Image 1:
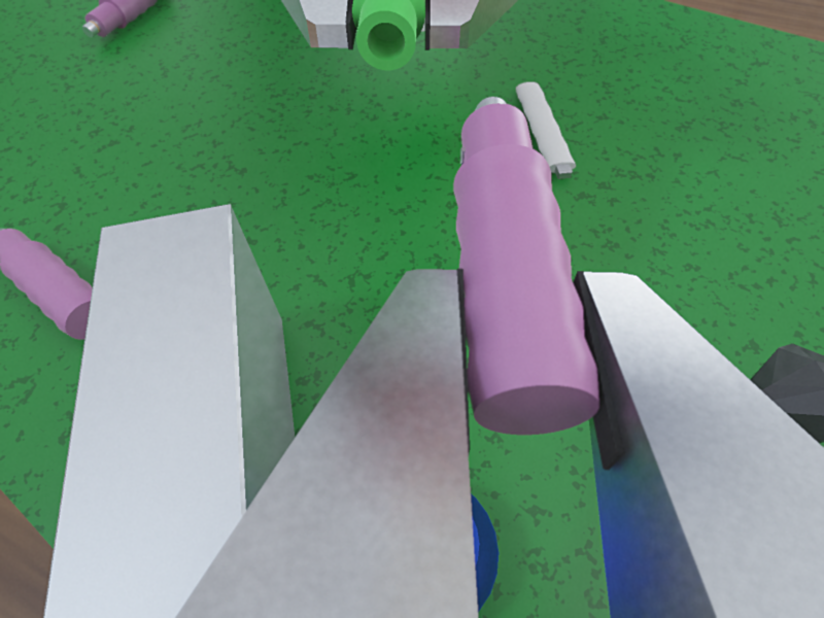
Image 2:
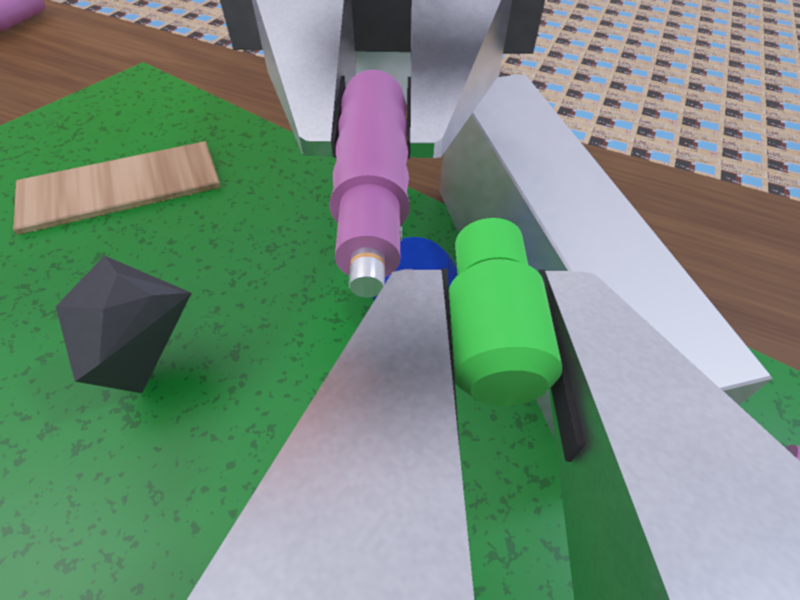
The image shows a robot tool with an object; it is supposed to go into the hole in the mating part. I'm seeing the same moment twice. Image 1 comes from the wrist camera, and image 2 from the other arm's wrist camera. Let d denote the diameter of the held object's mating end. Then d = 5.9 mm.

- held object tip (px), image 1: (491, 111)
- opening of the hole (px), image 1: (386, 42)
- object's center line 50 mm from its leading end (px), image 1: (525, 347)
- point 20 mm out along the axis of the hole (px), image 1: (379, 114)
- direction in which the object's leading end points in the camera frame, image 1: [0.00, -0.82, 0.57]
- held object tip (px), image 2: (366, 287)
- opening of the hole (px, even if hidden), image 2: (488, 242)
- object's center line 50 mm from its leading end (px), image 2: (373, 119)
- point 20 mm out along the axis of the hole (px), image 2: (476, 159)
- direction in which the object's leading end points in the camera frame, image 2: [0.01, 0.79, -0.61]
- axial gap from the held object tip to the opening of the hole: 1.0 mm
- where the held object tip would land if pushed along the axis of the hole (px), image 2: (366, 291)
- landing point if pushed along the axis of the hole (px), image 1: (490, 107)
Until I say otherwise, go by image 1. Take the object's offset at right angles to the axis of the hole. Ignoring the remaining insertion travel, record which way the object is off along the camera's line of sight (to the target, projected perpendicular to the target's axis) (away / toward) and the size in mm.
Away, 13.0 mm
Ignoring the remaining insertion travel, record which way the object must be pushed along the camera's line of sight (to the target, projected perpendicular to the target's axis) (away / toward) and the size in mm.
Toward, 13.0 mm
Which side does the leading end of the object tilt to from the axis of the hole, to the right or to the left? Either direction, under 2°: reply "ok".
ok
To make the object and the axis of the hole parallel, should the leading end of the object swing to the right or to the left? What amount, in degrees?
right, 1.1°
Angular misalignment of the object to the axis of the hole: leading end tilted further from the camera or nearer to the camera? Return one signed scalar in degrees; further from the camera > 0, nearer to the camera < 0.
-0.3
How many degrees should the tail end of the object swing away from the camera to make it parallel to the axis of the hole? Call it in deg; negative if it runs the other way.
-0.3
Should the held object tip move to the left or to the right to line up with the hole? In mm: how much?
left, 17.9 mm
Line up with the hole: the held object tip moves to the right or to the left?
left
